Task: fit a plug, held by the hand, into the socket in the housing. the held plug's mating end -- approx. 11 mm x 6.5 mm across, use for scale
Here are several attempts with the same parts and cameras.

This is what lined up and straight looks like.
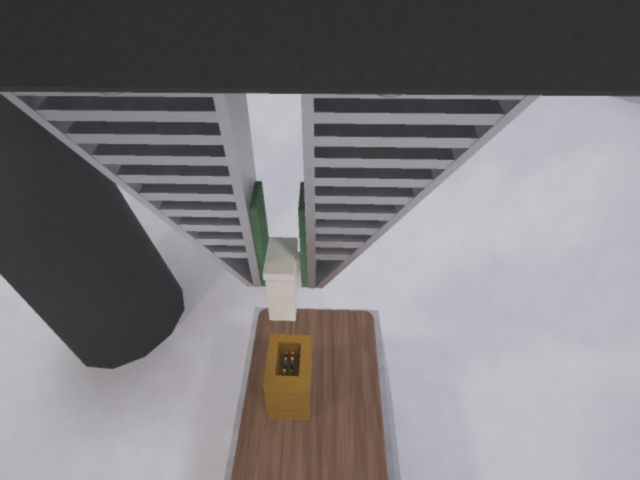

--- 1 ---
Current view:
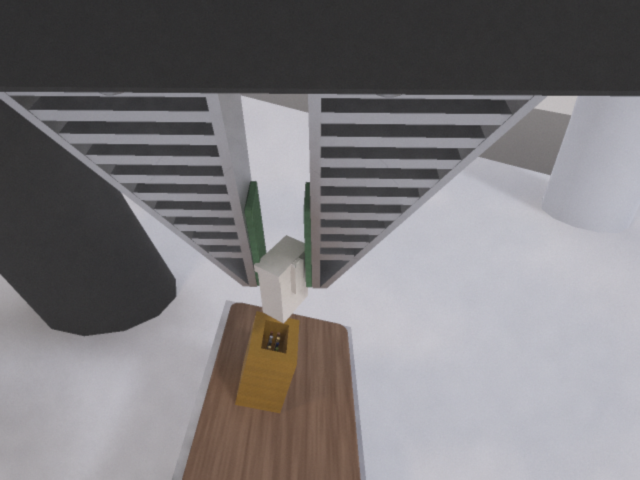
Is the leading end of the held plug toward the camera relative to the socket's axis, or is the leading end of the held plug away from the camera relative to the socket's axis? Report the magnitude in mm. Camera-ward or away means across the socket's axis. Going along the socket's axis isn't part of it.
1.7 mm toward
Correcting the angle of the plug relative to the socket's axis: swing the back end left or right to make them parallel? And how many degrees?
13° right
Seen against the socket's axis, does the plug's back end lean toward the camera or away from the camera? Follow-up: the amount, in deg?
13° toward
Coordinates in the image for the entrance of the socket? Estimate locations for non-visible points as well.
(275, 336)
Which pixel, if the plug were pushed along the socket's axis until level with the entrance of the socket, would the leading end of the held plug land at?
(275, 340)
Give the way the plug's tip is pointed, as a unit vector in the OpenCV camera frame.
[0.01, 0.76, 0.65]

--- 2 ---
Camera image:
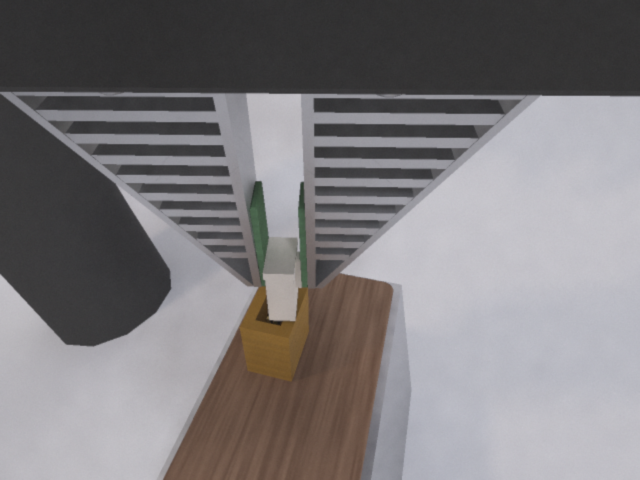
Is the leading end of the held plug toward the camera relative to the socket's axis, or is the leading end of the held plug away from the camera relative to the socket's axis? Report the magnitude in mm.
1.0 mm toward
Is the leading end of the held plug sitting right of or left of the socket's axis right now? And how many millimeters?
2.4 mm right
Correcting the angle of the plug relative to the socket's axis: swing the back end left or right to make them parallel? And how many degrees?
0°
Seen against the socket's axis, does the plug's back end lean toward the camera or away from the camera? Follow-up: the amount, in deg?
0°
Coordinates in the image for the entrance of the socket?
(275, 306)
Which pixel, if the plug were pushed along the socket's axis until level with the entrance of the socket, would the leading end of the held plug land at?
(284, 308)
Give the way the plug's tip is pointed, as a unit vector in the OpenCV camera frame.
[0.01, 0.76, 0.65]

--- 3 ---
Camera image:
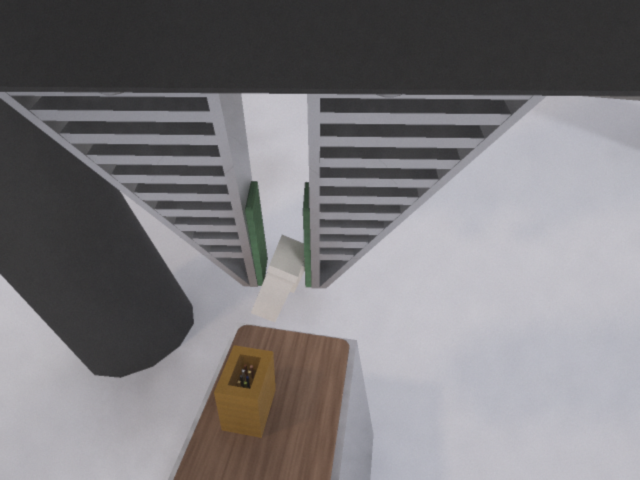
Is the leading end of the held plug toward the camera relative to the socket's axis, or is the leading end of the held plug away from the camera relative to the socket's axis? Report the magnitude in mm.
3.2 mm toward
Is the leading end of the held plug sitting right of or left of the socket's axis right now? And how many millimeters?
8.2 mm right
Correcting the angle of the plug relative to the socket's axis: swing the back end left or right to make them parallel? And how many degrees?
19° left
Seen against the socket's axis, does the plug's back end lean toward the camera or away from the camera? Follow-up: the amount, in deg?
6° toward
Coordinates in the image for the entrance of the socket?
(244, 370)
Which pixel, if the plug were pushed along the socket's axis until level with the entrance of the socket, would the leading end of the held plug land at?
(273, 375)
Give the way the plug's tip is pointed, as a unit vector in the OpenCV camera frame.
[-0.34, 0.74, 0.58]

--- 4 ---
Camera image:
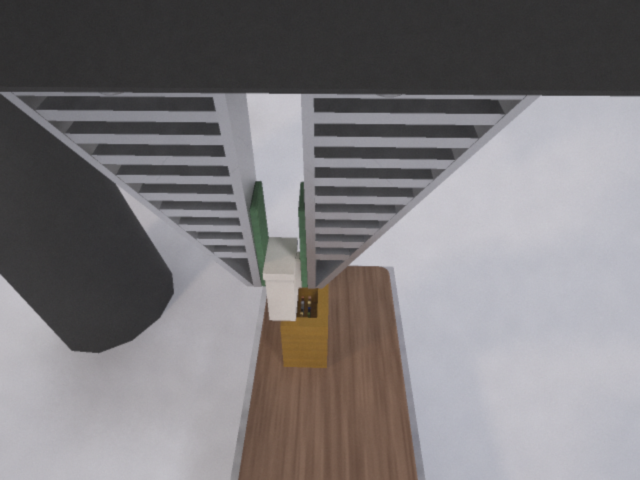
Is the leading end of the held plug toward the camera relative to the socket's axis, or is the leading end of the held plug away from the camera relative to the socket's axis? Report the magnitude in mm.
7.8 mm toward
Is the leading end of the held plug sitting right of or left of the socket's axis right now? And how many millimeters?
5.8 mm left
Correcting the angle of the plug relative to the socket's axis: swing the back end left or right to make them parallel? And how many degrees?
0°
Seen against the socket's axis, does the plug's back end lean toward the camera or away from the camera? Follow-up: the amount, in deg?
0°
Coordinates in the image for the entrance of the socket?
(305, 301)
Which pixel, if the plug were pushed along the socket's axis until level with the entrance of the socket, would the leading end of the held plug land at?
(286, 324)
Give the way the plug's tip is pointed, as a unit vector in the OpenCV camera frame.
[0.01, 0.76, 0.65]

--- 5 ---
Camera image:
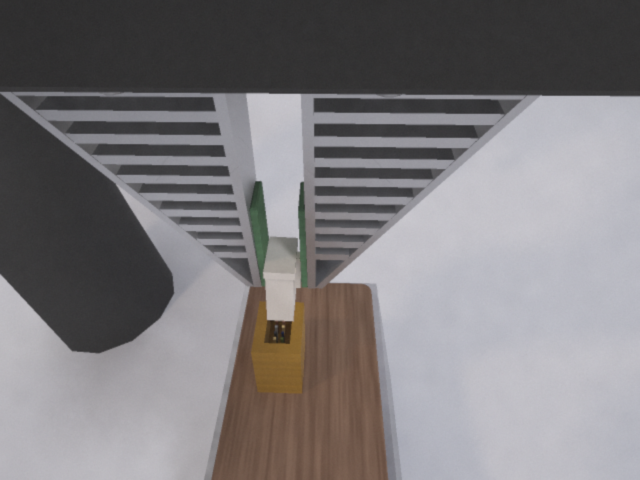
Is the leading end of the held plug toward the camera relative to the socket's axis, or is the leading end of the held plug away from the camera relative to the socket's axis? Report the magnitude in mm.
1.1 mm toward
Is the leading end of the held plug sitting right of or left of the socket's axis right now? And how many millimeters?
1.4 mm right
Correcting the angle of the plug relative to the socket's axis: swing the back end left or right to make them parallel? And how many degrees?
2° left
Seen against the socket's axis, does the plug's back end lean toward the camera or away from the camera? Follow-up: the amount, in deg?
1° away
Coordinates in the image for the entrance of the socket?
(279, 326)
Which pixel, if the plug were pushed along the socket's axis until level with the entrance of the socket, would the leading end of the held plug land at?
(284, 328)
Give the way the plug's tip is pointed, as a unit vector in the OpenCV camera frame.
[-0.03, 0.77, 0.64]

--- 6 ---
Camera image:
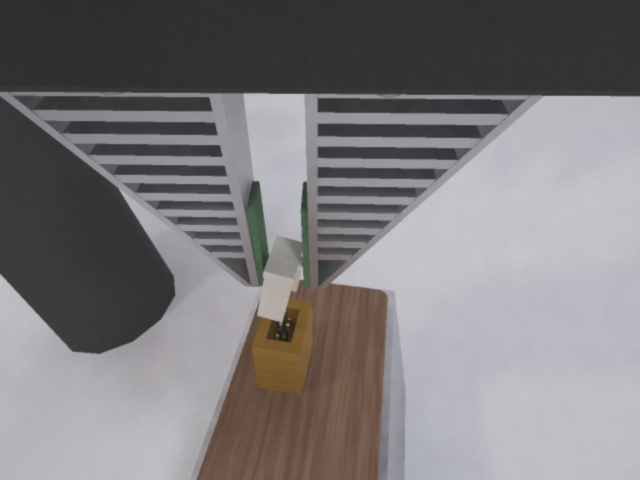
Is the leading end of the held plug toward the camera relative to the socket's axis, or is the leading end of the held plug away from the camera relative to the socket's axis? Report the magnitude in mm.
0.0 mm
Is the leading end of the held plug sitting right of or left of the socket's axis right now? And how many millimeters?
1.8 mm left
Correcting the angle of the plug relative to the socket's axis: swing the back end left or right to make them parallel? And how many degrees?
11° left
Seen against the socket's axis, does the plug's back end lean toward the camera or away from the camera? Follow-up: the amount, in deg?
3° toward
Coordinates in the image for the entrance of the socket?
(283, 323)
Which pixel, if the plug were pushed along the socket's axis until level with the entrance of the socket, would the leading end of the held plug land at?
(276, 324)
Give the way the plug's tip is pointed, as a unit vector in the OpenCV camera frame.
[-0.19, 0.72, 0.66]

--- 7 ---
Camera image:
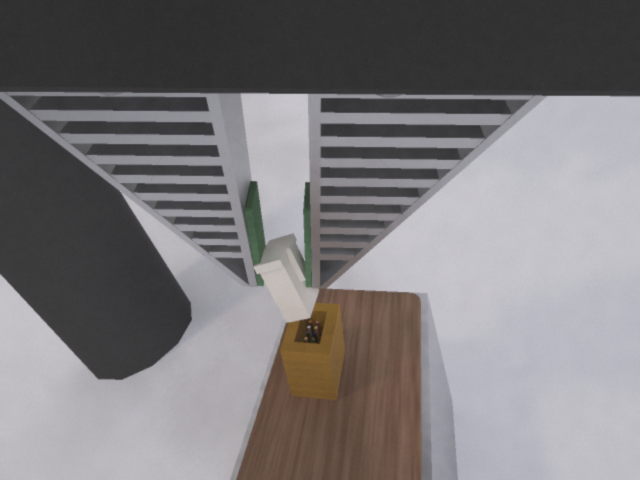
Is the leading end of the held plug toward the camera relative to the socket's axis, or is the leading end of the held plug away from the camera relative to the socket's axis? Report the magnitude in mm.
2.0 mm toward
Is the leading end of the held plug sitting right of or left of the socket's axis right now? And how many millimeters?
0.9 mm left
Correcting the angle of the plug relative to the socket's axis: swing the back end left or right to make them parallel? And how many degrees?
14° right
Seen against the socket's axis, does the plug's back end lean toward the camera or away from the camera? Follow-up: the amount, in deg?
14° away
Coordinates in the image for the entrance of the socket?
(311, 326)
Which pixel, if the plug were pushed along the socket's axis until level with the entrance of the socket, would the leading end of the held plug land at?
(308, 332)
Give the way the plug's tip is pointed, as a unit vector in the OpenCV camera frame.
[0.40, 0.84, 0.37]
